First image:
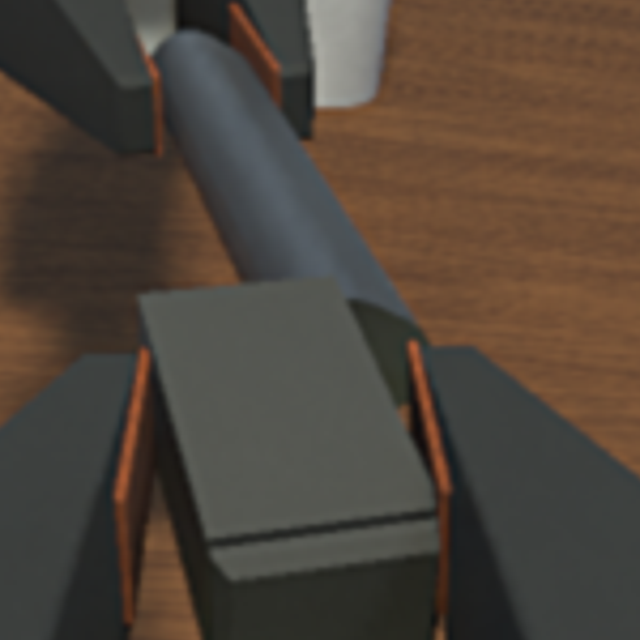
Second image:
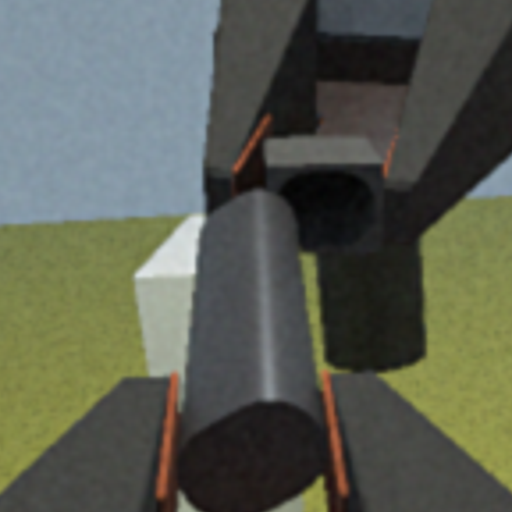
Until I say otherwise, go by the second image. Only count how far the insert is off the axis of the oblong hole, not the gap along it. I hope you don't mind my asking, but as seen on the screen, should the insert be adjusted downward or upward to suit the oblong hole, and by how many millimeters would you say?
Upward, 5 mm
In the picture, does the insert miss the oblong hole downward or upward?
It misses downward in the picture.
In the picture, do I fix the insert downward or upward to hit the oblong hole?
Fix it upward in the picture.
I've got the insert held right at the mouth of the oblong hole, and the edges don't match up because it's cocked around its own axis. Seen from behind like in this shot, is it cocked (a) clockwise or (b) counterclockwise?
b
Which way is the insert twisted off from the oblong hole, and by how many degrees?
Counterclockwise, 31°
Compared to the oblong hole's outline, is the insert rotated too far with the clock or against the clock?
against
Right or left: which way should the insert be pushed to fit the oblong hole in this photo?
It should be pushed to the right.
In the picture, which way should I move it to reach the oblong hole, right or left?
right
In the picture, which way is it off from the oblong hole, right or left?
left
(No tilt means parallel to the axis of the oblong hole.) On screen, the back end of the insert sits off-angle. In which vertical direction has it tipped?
Down
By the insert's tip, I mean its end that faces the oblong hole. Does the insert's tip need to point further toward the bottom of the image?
Yes
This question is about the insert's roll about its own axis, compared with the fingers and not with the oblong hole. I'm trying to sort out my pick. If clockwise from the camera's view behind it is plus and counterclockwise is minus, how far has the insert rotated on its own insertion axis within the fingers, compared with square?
-31°
